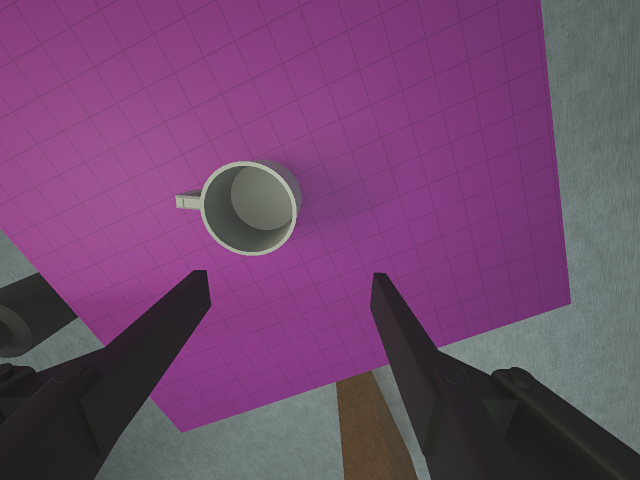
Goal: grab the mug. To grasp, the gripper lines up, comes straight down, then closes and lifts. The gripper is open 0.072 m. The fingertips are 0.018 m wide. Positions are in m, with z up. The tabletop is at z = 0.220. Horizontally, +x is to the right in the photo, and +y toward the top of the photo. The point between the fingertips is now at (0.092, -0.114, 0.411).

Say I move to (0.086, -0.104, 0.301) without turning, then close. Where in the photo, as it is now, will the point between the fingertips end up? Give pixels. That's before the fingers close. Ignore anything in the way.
(296, 212)

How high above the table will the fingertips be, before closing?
0.081 m

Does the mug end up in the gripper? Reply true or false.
false
